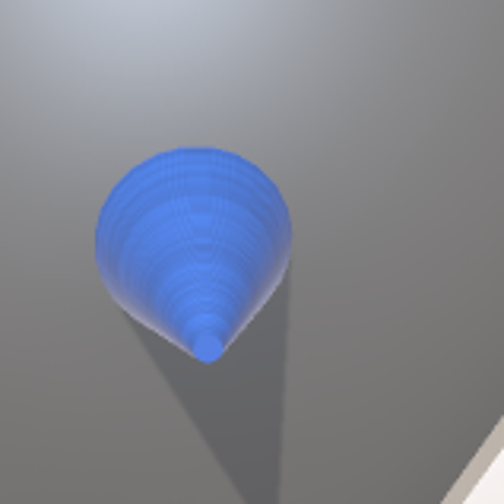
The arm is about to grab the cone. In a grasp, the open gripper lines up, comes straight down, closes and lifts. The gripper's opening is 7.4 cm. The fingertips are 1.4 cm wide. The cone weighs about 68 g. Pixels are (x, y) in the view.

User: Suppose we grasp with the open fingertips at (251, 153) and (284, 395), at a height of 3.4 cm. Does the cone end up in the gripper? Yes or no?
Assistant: No
